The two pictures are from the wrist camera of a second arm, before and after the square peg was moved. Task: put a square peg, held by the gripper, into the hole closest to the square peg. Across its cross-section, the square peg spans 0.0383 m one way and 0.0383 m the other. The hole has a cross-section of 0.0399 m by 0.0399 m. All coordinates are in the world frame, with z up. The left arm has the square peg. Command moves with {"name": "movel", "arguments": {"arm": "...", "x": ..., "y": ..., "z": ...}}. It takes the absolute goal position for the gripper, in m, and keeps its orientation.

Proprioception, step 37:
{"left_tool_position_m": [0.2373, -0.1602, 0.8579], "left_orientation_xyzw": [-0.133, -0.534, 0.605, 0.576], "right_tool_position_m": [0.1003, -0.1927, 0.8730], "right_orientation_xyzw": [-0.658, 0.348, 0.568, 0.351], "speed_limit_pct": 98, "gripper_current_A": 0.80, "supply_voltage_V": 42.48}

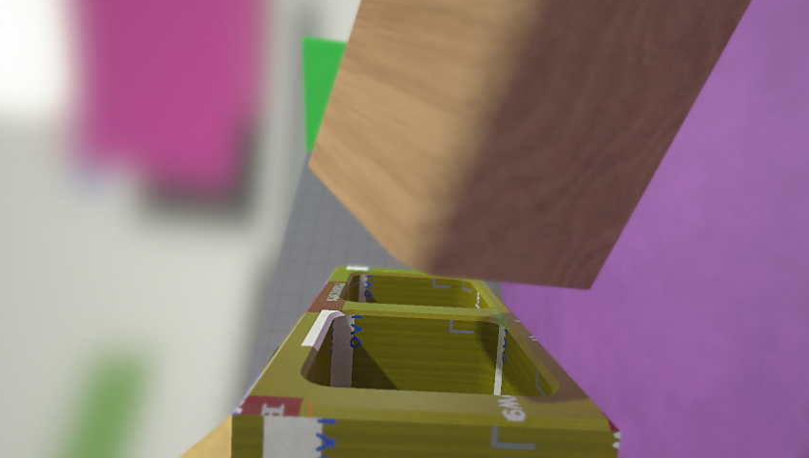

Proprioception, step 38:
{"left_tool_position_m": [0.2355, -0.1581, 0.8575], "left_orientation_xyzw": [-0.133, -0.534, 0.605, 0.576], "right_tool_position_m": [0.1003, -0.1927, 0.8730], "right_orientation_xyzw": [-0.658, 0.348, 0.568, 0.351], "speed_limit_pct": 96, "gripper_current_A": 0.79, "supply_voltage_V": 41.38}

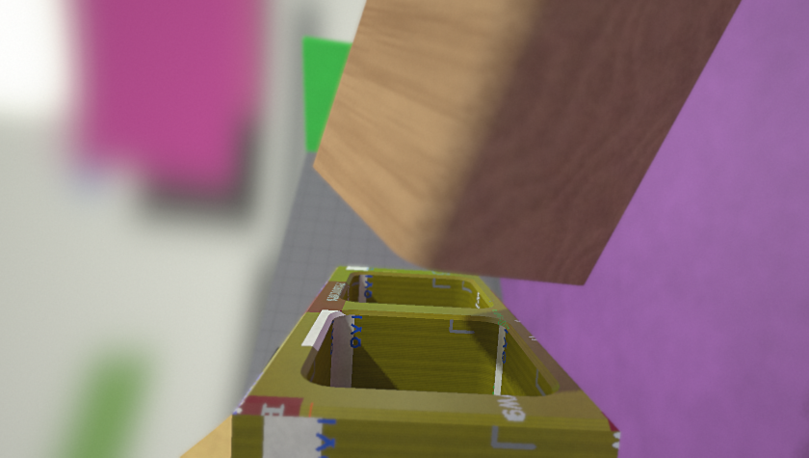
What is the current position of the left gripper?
[0.2355, -0.1581, 0.8575]
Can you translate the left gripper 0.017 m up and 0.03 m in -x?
{"name": "movel", "arguments": {"arm": "left", "x": 0.2055, "y": -0.1581, "z": 0.8745}}
